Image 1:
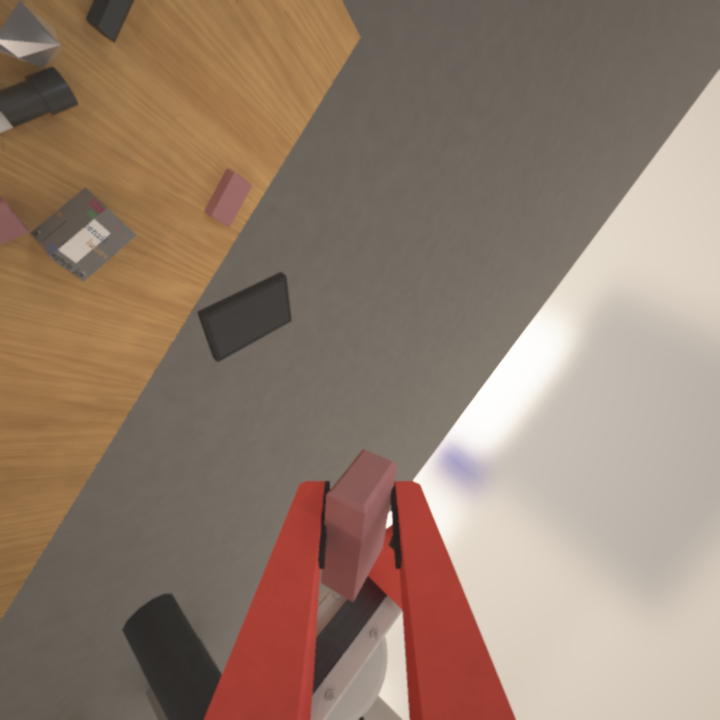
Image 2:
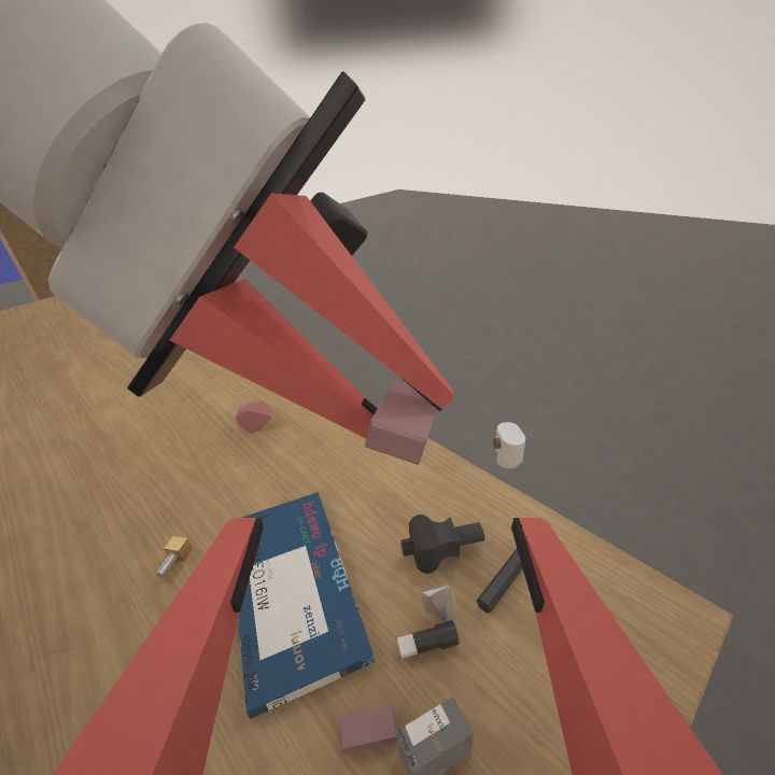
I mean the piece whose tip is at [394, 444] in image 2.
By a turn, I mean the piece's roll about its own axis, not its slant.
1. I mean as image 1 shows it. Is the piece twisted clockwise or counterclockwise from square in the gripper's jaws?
clockwise
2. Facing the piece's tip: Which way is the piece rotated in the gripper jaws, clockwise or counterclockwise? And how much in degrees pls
counterclockwise, 28 degrees
